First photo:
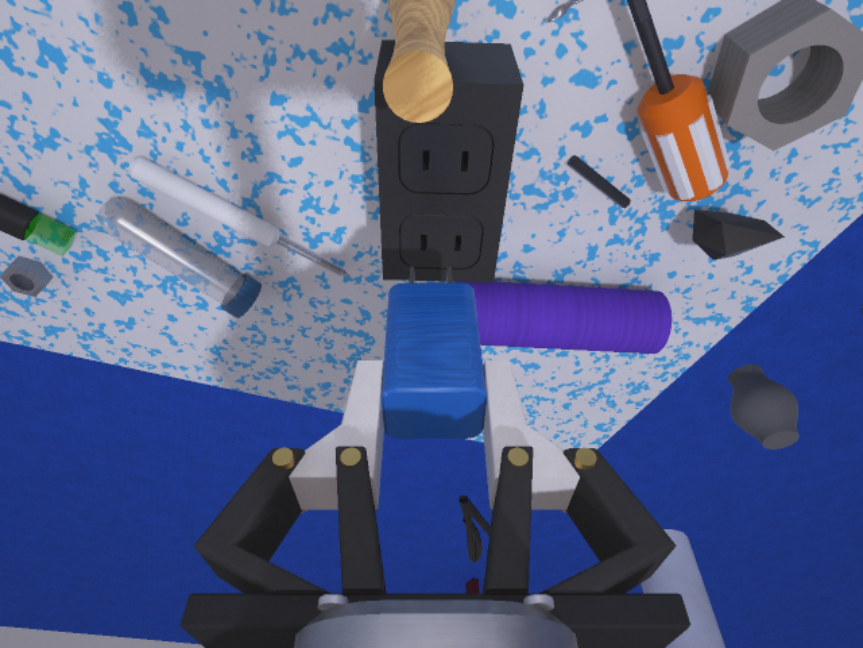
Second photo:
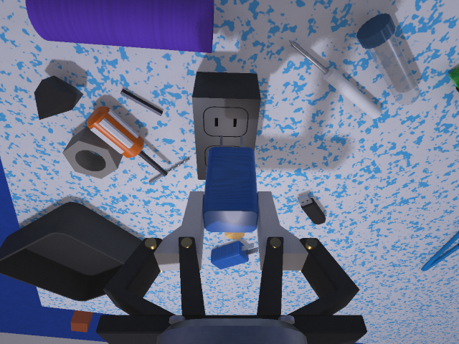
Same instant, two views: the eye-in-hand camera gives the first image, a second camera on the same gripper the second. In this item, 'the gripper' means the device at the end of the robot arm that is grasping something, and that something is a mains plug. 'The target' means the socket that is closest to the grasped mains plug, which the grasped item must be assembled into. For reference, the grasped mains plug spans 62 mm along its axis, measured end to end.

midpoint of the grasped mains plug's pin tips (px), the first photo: (430, 273)
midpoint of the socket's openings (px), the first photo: (440, 243)
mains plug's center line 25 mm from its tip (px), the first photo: (431, 321)
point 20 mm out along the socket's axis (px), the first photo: (441, 278)
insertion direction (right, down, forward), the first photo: [0.00, -0.71, 0.70]
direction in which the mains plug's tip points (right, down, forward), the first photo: [-0.01, -0.68, 0.73]
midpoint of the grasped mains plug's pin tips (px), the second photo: (231, 138)
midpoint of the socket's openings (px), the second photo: (225, 122)
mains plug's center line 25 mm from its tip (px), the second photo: (231, 167)
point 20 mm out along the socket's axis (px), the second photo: (225, 141)
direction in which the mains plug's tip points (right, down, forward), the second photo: [0.01, -0.75, 0.66]
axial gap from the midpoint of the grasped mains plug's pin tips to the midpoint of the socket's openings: 18 mm
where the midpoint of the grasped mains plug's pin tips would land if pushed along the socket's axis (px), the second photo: (231, 122)
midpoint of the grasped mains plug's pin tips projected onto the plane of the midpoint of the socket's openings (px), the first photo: (430, 242)

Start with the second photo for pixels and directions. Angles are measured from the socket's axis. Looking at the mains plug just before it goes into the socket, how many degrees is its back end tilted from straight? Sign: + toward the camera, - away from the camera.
-2.8°

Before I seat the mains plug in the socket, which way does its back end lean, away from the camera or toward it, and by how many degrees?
Away from the camera, by 2.8 degrees.

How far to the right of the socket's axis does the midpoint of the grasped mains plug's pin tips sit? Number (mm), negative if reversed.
4

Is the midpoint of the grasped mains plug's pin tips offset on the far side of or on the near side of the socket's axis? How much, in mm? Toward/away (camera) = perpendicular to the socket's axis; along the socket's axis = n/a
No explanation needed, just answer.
0 mm
